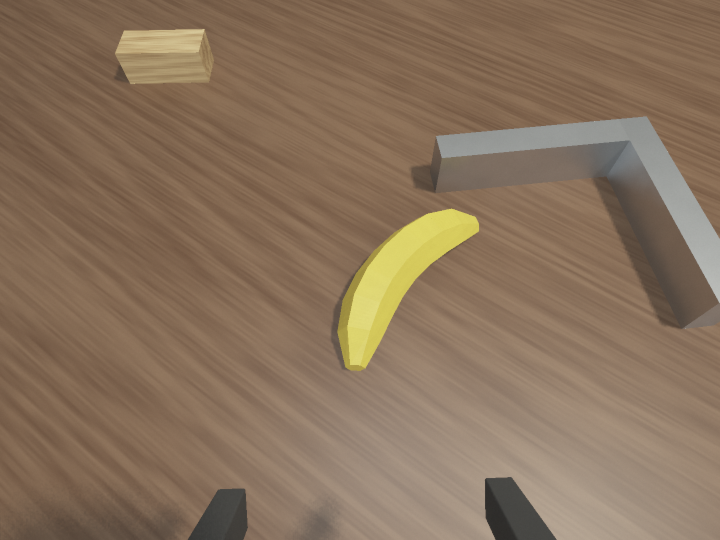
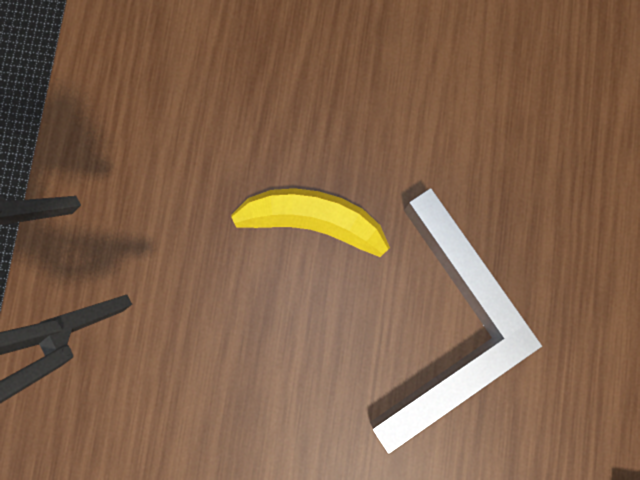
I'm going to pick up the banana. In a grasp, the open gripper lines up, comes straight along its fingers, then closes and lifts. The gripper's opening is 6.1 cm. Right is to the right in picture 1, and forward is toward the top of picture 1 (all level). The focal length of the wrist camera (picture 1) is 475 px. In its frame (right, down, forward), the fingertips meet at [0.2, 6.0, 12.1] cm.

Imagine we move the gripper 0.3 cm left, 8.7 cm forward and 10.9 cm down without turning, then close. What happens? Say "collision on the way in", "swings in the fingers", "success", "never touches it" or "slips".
slips

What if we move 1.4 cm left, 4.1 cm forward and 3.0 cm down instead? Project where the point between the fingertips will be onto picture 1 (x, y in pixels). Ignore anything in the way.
[325, 381]

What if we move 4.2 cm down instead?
[366, 513]

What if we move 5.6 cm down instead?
[366, 516]

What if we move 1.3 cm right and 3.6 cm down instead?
[407, 512]

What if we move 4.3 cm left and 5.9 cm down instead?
[248, 516]

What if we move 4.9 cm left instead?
[177, 504]

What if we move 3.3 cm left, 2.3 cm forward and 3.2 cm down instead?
[269, 434]

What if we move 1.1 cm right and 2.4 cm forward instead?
[405, 408]
